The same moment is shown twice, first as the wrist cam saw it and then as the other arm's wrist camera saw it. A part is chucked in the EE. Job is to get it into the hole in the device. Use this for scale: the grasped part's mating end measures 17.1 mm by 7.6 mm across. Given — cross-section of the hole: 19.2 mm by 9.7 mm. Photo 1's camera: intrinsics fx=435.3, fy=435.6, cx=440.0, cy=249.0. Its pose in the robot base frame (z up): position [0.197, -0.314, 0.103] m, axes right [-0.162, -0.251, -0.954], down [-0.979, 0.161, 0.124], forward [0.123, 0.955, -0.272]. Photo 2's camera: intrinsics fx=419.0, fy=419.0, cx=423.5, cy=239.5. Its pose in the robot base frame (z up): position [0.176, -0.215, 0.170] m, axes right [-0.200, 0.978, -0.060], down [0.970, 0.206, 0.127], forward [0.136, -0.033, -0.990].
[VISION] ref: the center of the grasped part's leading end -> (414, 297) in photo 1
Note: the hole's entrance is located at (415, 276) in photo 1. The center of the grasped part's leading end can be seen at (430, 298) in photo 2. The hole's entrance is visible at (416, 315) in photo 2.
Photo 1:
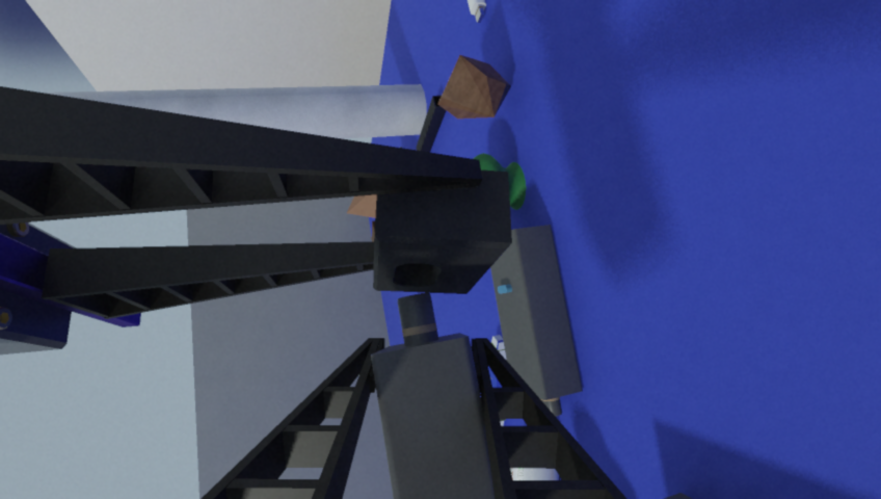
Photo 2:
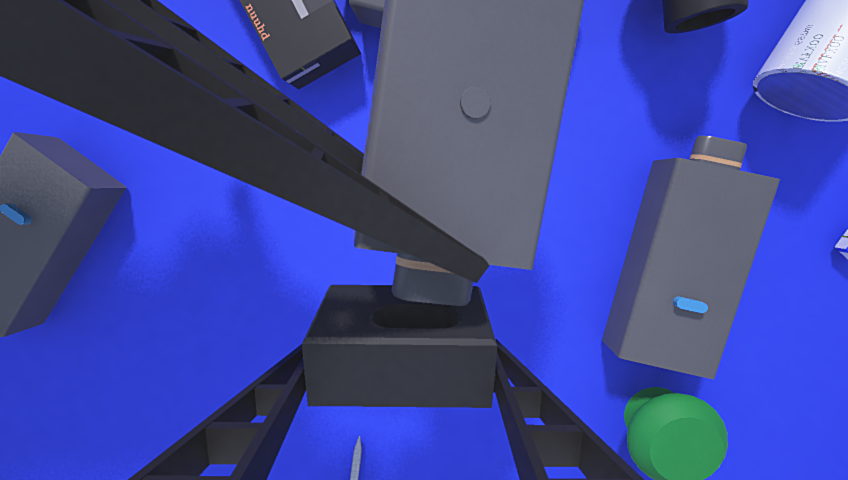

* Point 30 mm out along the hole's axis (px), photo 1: (412, 416)
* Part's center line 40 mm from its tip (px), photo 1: (446, 478)
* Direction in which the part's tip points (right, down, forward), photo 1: [-0.18, -0.97, 0.16]
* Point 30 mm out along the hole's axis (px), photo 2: (417, 178)
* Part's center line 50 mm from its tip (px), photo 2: (469, 55)
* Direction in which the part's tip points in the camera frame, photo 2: [-0.15, 0.98, 0.12]
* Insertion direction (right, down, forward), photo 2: [-0.02, 0.94, 0.33]
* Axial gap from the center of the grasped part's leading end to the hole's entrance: 4.2 mm
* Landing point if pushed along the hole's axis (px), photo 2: (430, 315)
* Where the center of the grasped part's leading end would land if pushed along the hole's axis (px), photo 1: (415, 279)
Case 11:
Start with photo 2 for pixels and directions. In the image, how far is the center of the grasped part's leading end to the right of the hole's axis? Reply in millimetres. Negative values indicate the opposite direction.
3.0
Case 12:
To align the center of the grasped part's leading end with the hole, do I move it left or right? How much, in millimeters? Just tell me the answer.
Left, 3.0 mm
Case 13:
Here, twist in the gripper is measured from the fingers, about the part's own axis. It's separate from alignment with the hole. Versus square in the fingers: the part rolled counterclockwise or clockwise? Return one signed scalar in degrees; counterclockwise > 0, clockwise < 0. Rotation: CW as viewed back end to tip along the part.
-1
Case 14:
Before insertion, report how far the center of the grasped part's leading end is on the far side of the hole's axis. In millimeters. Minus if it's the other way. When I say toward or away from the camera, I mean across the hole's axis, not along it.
0.2
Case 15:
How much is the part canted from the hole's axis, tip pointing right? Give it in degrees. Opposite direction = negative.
-8
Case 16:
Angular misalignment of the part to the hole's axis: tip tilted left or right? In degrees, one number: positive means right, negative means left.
-8
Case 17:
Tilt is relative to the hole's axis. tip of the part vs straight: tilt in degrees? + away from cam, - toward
-12°
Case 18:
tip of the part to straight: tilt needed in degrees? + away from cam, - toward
+12°
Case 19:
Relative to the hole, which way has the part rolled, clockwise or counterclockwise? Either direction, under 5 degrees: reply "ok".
Counterclockwise
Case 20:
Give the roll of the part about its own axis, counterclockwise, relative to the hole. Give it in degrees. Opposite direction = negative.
9
